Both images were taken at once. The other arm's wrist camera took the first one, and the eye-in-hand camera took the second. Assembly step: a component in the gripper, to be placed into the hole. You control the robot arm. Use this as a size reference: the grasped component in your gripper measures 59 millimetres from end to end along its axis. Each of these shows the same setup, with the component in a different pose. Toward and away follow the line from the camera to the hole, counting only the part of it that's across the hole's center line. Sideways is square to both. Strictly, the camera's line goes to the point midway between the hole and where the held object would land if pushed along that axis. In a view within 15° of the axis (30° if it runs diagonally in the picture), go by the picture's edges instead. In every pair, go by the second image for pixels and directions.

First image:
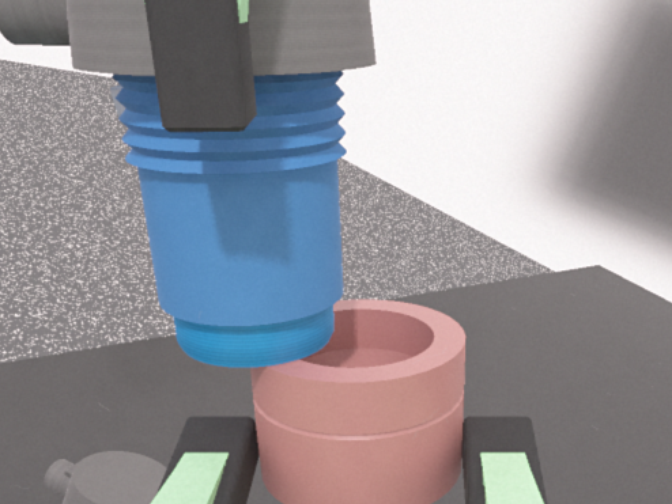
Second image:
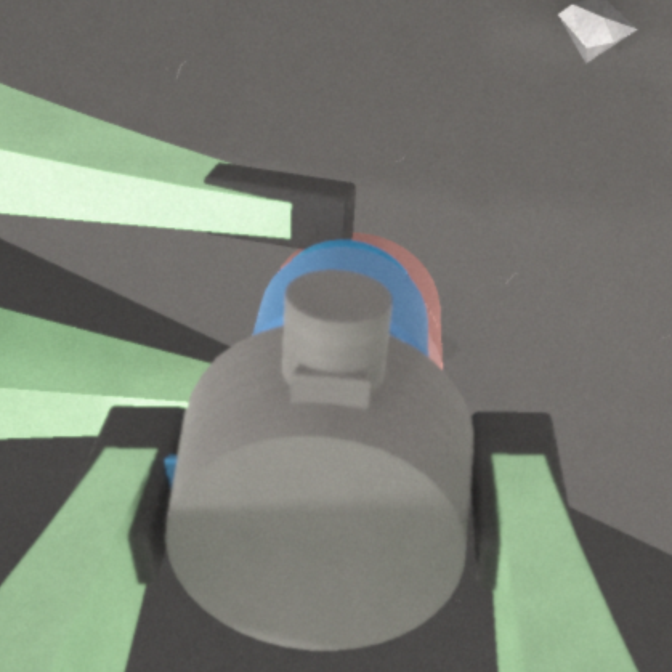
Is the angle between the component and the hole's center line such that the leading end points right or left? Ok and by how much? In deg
0°

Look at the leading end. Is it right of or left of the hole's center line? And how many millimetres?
left, 2 mm

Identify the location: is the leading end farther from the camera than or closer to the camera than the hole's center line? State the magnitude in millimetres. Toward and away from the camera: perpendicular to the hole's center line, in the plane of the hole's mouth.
closer, 15 mm
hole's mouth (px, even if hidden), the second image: (348, 376)

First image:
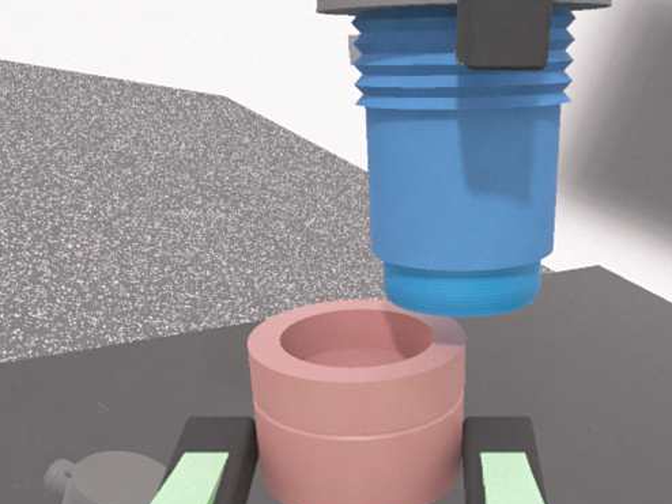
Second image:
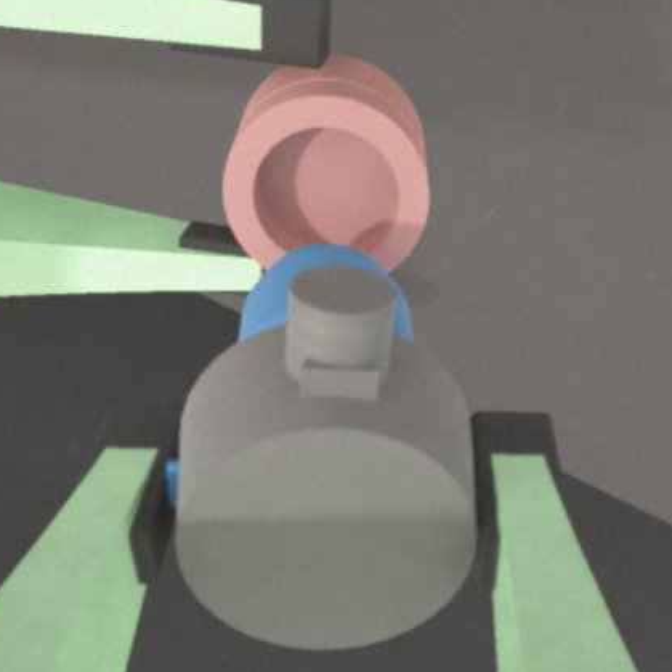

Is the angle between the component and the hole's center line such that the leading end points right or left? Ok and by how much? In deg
left, 3°

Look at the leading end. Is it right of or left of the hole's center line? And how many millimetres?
right, 2 mm

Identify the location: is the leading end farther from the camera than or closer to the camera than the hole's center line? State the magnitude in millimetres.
farther, 16 mm
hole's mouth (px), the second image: (326, 199)

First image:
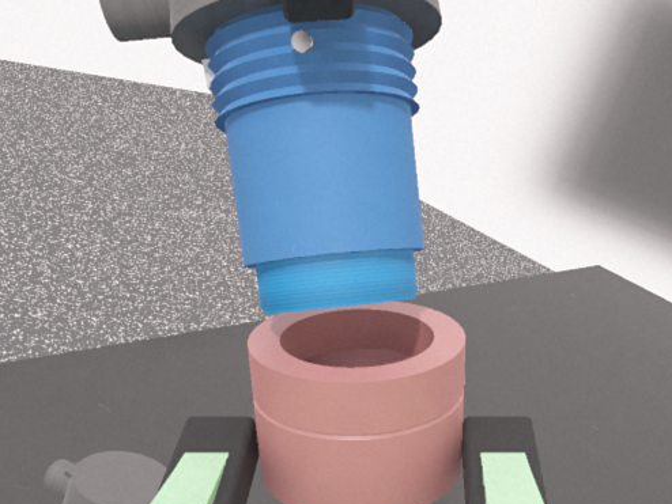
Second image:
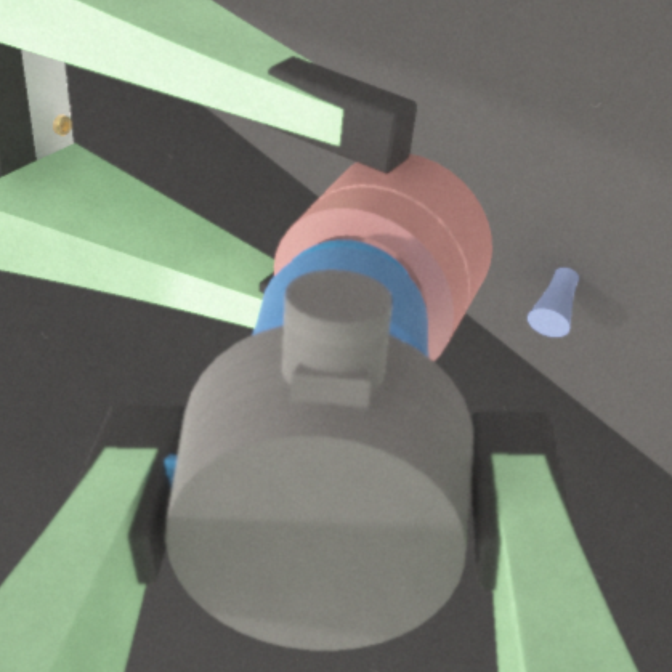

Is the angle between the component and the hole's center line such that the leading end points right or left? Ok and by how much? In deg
left, 15°

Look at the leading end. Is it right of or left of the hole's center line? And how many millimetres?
left, 2 mm

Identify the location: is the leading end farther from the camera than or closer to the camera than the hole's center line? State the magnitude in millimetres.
closer, 2 mm
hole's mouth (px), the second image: (361, 298)

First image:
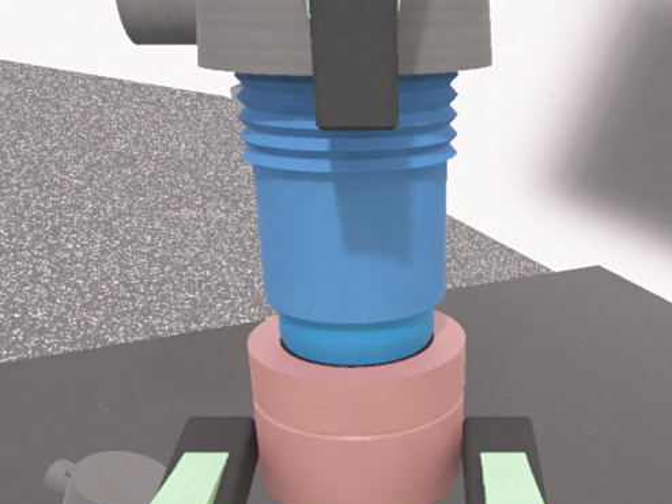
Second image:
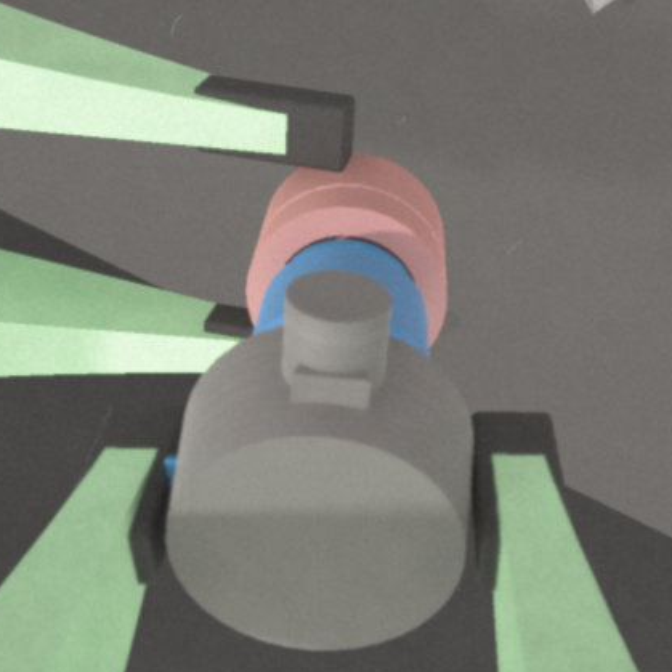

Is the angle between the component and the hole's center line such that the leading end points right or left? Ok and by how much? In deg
0°

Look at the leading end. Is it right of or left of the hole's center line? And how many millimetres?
0 mm

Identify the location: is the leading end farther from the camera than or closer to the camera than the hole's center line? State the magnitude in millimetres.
0 mm
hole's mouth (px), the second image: (346, 300)

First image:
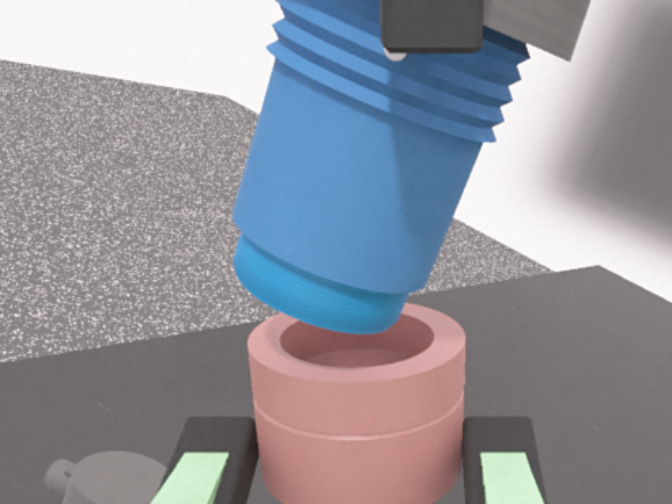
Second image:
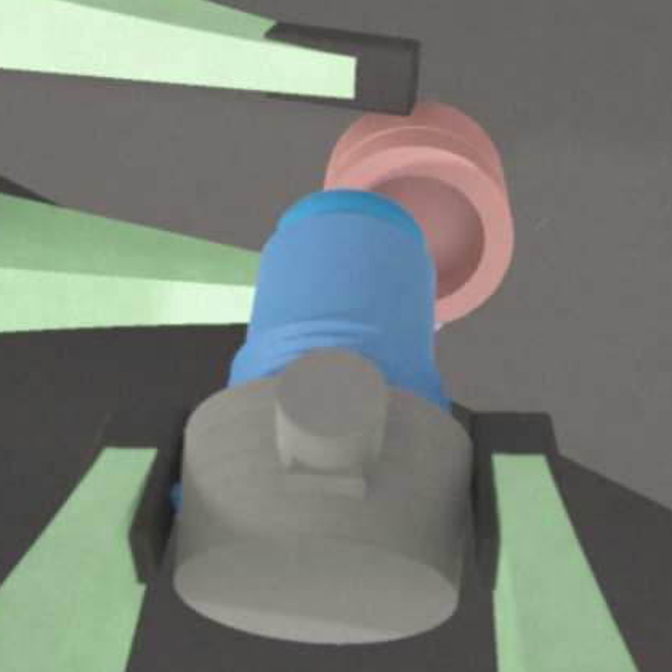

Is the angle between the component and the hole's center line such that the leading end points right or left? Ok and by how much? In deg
0°

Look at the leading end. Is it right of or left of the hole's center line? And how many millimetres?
left, 10 mm

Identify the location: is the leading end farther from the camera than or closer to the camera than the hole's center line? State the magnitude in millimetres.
closer, 5 mm
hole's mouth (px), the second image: (414, 242)

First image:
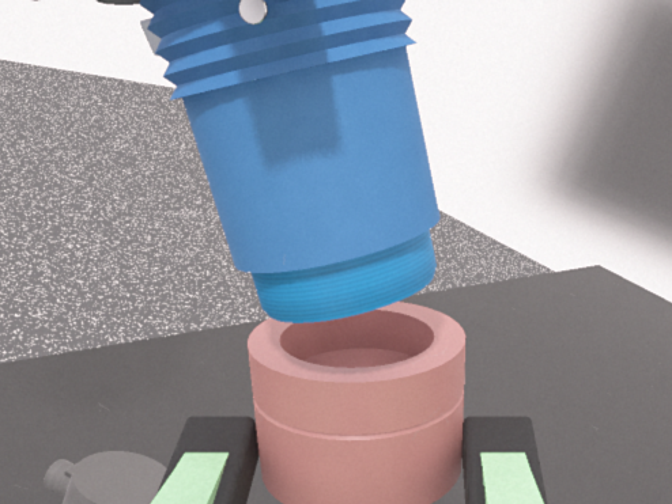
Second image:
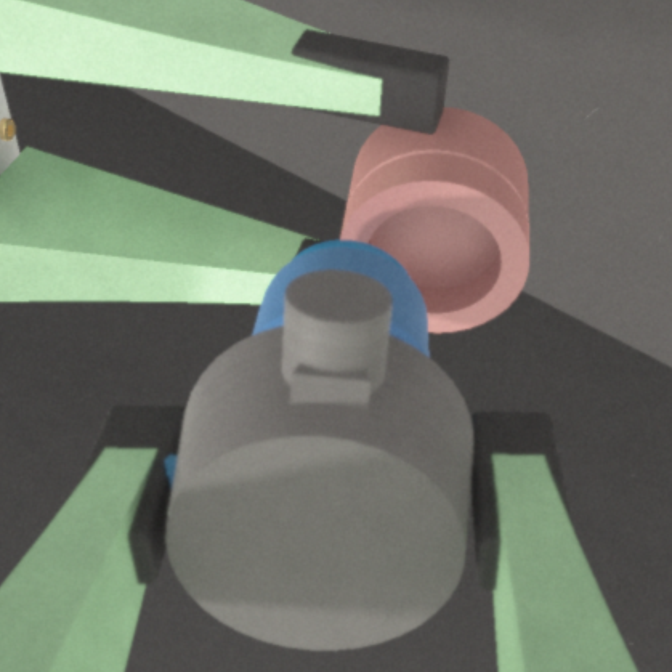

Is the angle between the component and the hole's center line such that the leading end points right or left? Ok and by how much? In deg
left, 2°

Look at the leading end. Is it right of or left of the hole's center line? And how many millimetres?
left, 14 mm
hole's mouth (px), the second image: (433, 262)
